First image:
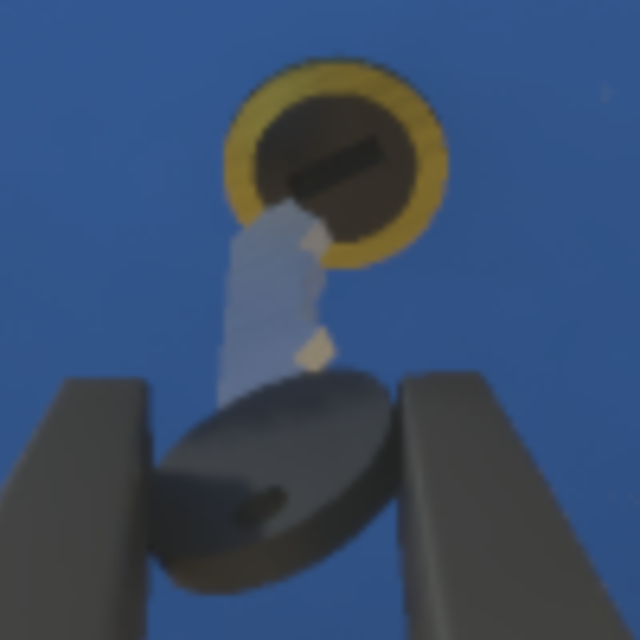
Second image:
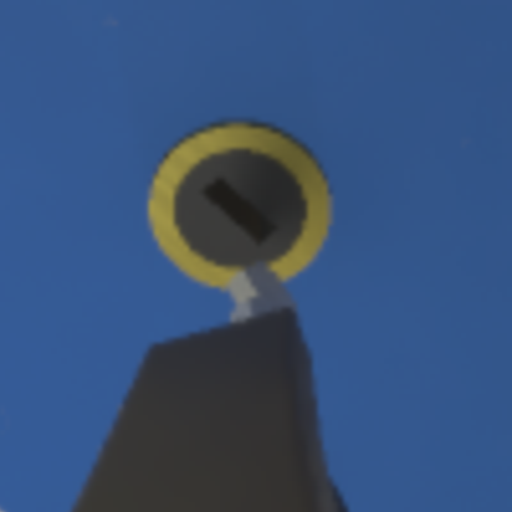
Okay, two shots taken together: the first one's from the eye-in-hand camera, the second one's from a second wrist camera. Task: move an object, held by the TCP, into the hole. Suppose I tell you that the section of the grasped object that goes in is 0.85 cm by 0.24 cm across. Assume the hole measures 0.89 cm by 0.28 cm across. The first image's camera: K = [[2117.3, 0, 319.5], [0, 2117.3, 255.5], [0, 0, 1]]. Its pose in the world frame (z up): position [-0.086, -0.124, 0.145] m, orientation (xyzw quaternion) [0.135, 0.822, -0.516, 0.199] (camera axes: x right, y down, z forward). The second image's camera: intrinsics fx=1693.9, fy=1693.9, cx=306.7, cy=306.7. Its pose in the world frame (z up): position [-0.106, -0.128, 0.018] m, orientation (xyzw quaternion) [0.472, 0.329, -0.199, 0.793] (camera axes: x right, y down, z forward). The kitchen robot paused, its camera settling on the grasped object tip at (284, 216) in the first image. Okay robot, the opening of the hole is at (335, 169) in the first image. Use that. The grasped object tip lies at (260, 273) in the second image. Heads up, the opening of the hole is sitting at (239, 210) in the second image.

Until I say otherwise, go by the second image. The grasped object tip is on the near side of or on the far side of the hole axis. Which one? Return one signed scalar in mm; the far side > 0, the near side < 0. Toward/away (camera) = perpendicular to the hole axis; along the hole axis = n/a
3.7

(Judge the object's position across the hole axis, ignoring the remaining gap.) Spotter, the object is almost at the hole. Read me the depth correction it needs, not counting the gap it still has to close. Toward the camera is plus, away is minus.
+3.7 mm

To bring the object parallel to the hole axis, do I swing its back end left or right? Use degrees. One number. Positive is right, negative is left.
-2

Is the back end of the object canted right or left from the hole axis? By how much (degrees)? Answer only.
Right, 2°

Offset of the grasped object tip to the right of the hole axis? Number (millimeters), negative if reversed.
2.7

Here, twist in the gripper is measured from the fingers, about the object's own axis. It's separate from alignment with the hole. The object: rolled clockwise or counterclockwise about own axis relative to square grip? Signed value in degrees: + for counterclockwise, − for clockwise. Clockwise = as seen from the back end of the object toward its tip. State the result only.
26
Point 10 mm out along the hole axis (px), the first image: (337, 217)
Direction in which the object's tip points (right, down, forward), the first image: [0.00, -0.47, 0.88]
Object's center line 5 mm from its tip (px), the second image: (261, 296)
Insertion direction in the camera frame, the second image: [0.00, -0.48, 0.88]
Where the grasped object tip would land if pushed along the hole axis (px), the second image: (262, 242)
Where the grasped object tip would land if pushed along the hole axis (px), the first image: (284, 181)
